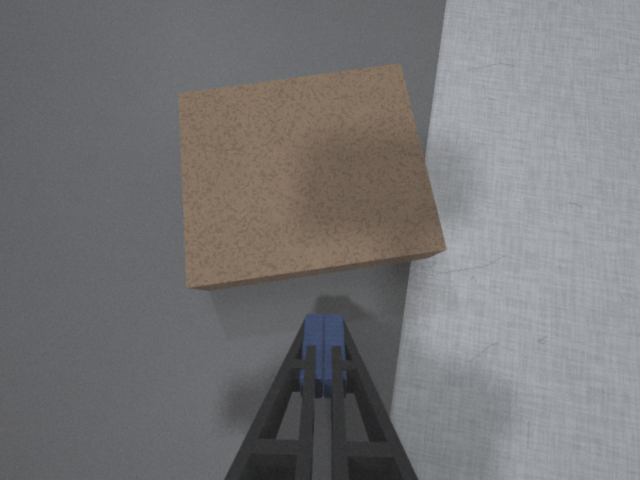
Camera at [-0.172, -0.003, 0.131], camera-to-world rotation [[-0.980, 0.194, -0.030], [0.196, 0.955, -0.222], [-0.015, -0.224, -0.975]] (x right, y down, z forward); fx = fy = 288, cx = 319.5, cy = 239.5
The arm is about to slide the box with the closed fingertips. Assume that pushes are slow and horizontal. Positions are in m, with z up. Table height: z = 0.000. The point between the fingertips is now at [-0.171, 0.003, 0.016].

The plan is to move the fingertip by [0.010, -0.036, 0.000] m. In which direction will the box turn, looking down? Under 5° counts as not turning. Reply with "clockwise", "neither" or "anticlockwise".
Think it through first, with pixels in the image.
The push goes from [324, 323] to [283, 240].
In the image, it goes mostly up.
The center of mass is at [304, 176]. Projected to the push's height, it's at [303, 171].
The push's line passes left of the center of mass.
Pushing up, left of the center of mass, turns it clockwise.
Answer: clockwise

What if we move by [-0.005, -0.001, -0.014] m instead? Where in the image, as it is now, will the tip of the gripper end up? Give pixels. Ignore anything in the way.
[334, 316]

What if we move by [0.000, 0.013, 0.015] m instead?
[332, 368]

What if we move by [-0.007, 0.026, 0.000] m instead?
[357, 391]

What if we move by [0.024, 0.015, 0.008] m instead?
[264, 385]
